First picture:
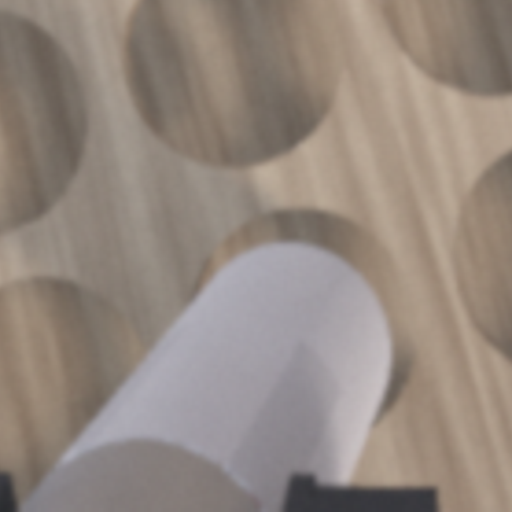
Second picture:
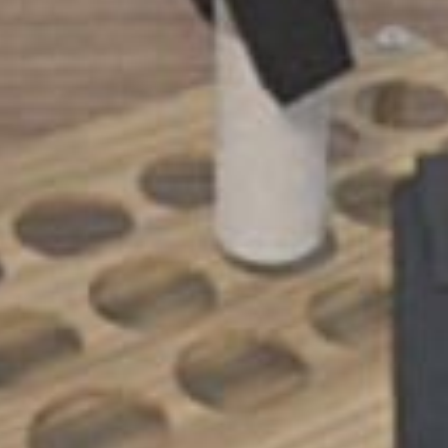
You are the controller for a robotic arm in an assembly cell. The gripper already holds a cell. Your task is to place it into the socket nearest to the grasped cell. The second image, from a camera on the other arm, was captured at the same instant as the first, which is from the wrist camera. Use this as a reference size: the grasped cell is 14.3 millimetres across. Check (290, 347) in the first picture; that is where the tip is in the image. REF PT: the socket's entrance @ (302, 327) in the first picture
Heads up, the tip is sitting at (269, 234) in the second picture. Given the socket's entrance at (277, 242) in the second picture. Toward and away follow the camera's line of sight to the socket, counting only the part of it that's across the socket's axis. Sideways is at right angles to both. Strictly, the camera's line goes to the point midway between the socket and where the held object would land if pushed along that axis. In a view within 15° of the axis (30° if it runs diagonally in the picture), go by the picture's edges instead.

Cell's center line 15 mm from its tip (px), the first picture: (233, 442)
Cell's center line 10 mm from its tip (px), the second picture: (270, 169)
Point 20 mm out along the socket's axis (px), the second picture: (280, 110)
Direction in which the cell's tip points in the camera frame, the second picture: [-0.04, 0.88, 0.46]
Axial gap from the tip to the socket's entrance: 1.2 mm
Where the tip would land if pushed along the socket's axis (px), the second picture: (269, 241)
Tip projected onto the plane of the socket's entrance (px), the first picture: (294, 341)
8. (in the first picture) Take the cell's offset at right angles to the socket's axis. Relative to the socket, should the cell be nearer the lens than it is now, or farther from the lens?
Nearer
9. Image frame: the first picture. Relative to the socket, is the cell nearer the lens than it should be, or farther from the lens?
Farther
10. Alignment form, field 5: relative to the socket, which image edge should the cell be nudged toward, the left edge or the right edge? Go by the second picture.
Right edge
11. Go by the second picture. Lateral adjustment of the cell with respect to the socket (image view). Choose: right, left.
Right
